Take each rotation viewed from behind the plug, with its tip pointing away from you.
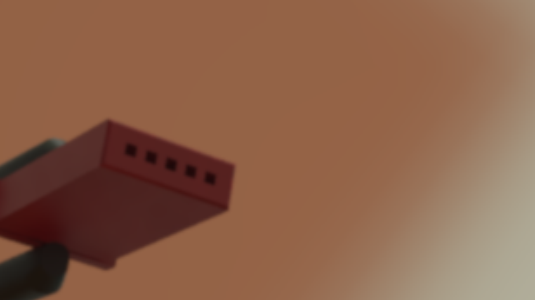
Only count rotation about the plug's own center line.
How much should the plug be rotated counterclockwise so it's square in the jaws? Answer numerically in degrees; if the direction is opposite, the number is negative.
-5
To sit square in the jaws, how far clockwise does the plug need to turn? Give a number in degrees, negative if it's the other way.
5
